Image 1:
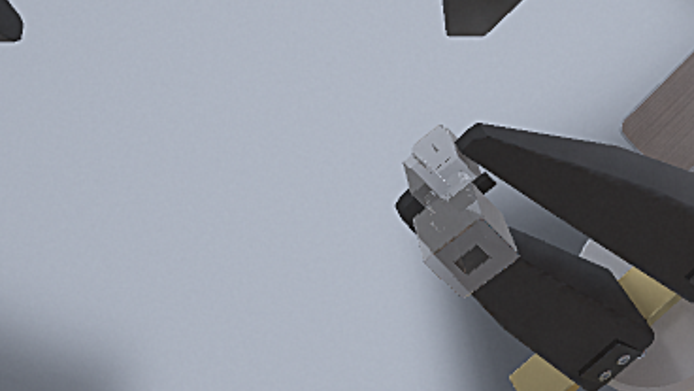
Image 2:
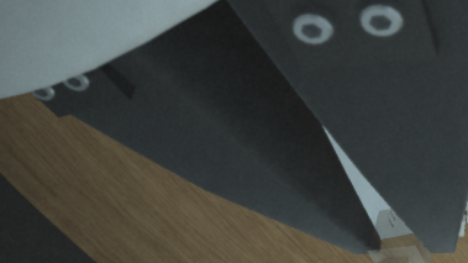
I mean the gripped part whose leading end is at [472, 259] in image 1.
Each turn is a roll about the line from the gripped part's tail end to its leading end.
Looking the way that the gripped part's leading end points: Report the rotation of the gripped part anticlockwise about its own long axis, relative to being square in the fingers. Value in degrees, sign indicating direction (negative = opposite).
+8
